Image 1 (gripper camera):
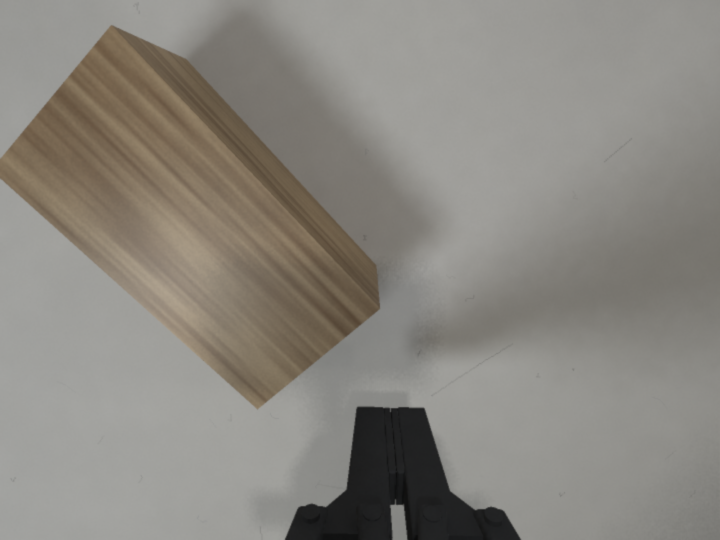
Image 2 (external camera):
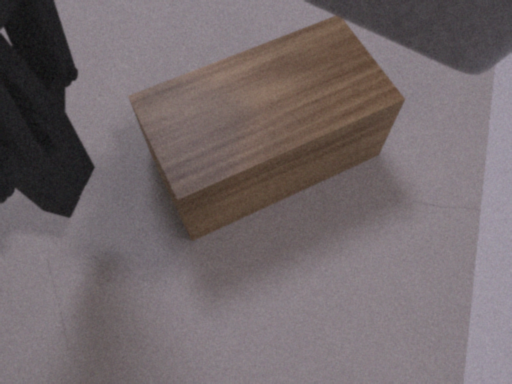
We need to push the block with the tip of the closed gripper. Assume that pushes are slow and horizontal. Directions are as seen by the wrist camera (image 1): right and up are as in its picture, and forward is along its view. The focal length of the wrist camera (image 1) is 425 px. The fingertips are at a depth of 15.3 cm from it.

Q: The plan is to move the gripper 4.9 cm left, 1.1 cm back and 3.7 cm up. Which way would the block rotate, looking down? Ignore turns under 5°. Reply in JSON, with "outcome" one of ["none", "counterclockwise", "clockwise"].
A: {"outcome": "clockwise"}

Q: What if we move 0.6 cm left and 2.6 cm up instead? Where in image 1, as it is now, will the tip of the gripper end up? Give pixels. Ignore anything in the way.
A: (373, 350)
